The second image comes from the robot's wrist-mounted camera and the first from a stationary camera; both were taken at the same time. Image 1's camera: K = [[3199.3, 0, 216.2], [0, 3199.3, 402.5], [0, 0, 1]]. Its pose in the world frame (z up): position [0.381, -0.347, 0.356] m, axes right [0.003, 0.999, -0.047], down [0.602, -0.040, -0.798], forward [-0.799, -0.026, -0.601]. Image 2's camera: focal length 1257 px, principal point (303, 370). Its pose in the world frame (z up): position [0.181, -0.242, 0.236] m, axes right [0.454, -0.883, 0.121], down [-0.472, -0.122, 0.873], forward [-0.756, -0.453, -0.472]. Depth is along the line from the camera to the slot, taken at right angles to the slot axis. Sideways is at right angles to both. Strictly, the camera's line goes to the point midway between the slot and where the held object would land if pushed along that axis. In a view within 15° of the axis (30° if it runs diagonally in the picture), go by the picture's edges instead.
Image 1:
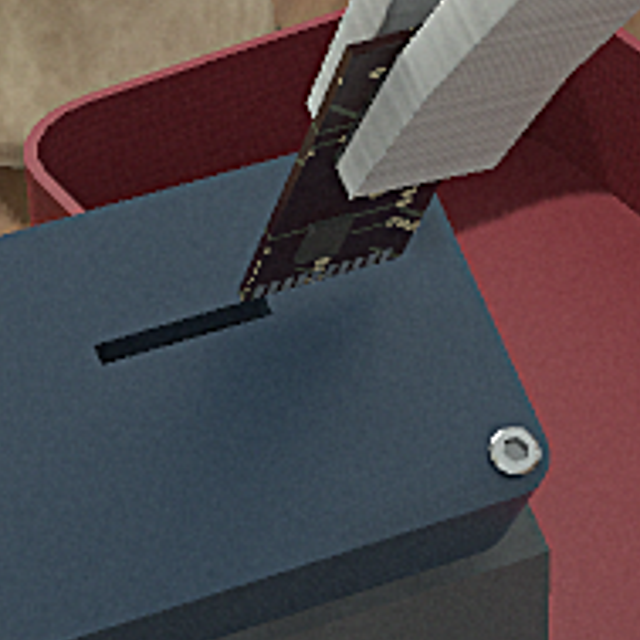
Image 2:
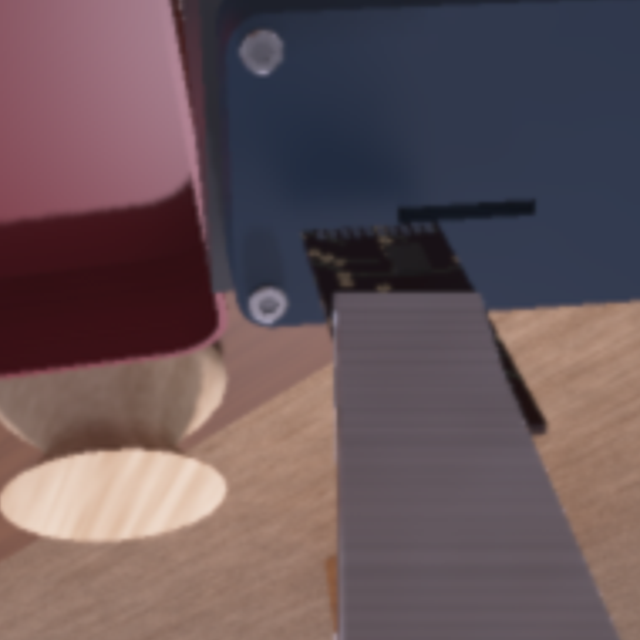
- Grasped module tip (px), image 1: (319, 274)
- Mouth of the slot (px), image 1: (183, 329)
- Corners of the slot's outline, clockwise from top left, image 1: (93, 345), (264, 295), (272, 314), (101, 365)
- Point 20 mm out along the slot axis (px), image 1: (209, 262)
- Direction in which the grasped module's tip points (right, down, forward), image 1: [-0.19, 0.40, 0.90]
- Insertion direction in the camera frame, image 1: [-0.17, 0.40, 0.90]
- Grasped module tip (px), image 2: (370, 230)
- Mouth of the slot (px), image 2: (467, 211)
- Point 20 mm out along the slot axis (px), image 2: (498, 260)
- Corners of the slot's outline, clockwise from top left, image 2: (398, 207), (536, 199), (534, 215), (397, 224)
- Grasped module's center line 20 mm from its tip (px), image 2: (391, 282)
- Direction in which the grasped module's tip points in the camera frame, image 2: [-0.12, -0.49, 0.86]
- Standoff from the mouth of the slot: 6.0 mm
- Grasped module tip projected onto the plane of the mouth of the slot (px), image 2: (363, 216)
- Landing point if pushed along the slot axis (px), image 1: (310, 294)
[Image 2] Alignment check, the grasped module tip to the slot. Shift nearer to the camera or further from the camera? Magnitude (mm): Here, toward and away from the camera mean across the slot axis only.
Further, 8.9 mm
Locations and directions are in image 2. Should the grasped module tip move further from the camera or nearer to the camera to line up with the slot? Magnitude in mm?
Further, 8.9 mm
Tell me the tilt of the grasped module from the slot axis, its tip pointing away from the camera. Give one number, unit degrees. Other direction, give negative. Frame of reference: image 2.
0.5
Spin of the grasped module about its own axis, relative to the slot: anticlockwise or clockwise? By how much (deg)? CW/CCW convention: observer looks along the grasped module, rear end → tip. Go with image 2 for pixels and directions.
0.0 degrees
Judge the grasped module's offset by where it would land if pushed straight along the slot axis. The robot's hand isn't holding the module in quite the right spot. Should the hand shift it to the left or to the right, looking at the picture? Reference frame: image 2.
It should shift it to the right.
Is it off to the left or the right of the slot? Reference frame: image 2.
left
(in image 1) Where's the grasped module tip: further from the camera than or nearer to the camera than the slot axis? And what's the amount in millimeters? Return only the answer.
Further, 12.0 mm
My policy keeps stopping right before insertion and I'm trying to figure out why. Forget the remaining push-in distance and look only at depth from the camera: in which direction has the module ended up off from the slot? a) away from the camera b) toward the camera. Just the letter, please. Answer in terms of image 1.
a
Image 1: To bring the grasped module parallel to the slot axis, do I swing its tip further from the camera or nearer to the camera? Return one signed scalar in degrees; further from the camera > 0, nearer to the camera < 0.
0.6
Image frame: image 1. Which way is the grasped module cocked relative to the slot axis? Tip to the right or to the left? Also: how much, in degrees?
Left, 0.7 degrees
